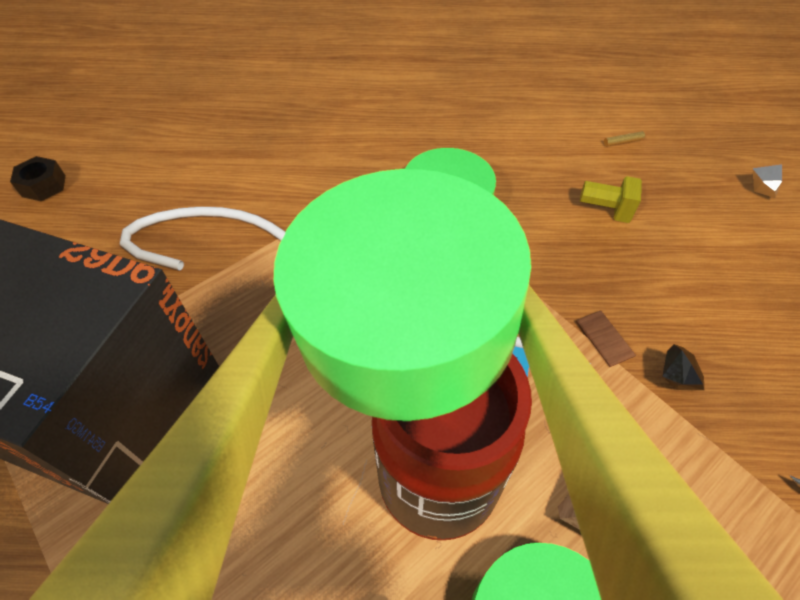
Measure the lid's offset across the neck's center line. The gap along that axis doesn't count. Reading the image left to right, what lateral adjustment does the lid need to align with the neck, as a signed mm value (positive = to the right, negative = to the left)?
+14.9 mm
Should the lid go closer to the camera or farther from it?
Farther
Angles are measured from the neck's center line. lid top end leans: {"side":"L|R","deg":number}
{"side":"L","deg":3}
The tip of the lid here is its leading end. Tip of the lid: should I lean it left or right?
Left.
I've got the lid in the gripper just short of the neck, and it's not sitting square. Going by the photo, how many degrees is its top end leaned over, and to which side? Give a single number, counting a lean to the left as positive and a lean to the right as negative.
3°
